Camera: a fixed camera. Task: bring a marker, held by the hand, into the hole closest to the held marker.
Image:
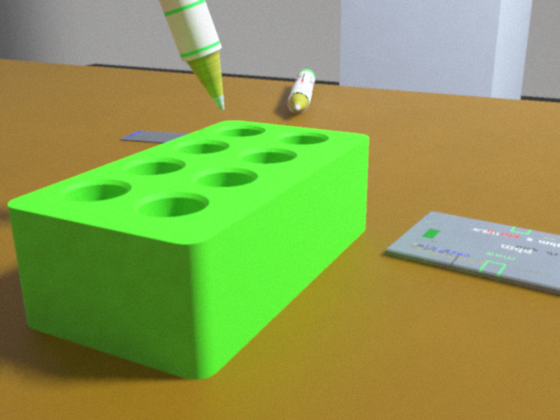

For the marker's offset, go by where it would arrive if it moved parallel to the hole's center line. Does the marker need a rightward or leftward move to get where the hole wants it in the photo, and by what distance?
Rightward, 7.3 mm
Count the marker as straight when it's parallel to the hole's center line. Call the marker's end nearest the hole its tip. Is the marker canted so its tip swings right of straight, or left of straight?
Right
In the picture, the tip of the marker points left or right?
right
